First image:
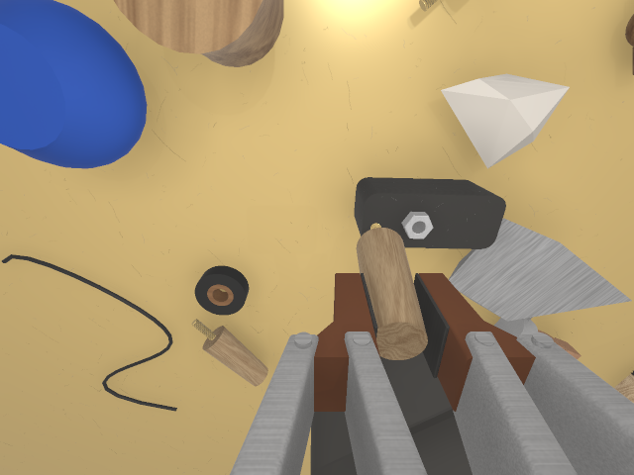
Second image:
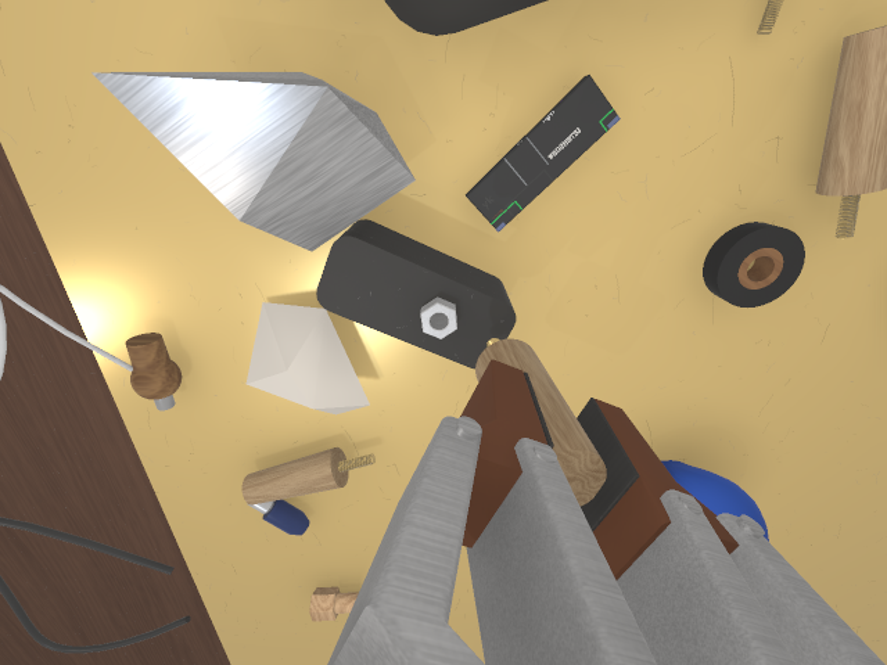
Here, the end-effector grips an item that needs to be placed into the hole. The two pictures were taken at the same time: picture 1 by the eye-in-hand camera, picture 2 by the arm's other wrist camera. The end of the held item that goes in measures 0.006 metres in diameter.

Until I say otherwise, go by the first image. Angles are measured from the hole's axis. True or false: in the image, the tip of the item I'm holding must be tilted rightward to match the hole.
False
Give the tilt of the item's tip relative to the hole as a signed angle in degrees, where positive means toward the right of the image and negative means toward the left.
+4.6°
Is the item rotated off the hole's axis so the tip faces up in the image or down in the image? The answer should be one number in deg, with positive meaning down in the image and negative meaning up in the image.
-5.0
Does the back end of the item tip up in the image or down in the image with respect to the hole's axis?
down
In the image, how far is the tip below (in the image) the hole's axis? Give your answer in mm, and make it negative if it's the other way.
-0.3
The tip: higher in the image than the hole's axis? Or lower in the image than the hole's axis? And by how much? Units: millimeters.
0.3 mm higher
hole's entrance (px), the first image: (419, 227)
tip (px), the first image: (375, 227)
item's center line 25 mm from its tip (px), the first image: (380, 252)
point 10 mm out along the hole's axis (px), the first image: (425, 235)
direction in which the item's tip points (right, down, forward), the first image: [0.08, -0.50, 0.86]
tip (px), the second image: (493, 344)
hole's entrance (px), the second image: (439, 321)
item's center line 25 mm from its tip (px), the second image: (509, 373)
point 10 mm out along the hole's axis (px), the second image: (438, 332)
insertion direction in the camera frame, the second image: [0.00, -0.43, 0.90]
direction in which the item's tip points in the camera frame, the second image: [-0.11, -0.38, 0.92]
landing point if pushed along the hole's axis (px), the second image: (493, 343)
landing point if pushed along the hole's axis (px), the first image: (375, 227)
